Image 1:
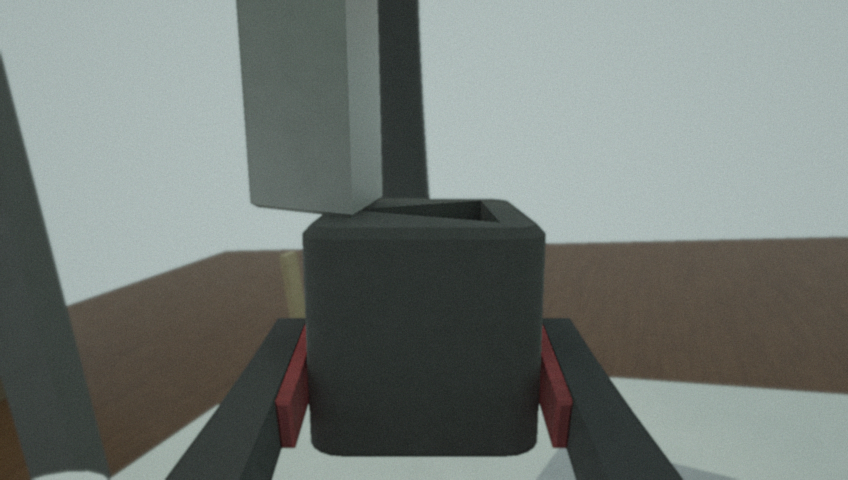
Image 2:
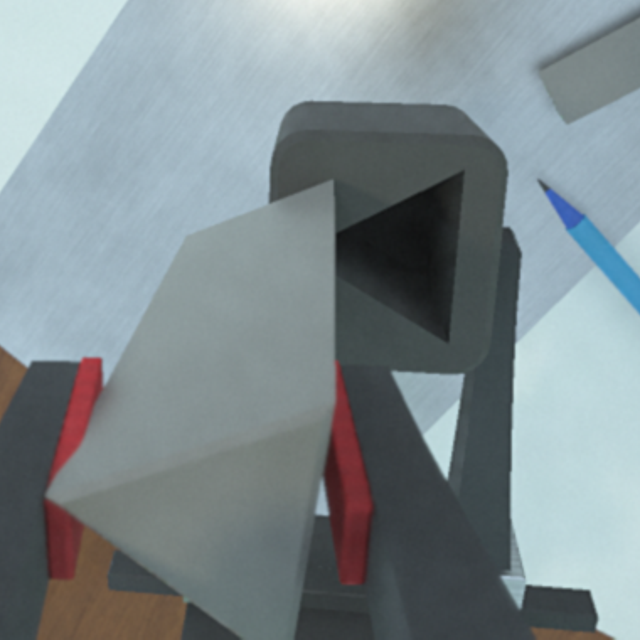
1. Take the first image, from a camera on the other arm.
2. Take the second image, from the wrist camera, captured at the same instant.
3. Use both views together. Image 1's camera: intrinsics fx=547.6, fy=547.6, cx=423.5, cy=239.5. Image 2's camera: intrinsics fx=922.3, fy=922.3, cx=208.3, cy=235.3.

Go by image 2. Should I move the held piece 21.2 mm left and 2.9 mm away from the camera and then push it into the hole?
Not yet. That move goes the wrong way. Roll the held piece 6.0° counterclockwise, as seen from its tail end. Move the held piece 21.2 mm right and 2.9 mm away from the camera. Then guide it straight in.
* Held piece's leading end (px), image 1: (329, 207)
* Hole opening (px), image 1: (442, 209)
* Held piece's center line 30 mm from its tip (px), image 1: (321, 41)
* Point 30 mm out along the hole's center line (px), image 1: (443, 42)
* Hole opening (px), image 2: (402, 256)
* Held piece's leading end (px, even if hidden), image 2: (276, 247)
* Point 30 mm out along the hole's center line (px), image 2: (420, 321)
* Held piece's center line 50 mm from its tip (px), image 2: (251, 369)
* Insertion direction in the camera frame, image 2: [0.12, -0.27, 0.95]
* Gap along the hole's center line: 0.3 mm
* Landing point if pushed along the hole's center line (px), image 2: (276, 247)
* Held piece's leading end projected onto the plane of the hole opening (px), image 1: (329, 209)
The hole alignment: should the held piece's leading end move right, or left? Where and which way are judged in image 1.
Right
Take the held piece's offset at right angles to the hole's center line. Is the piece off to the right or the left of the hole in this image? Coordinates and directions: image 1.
The left
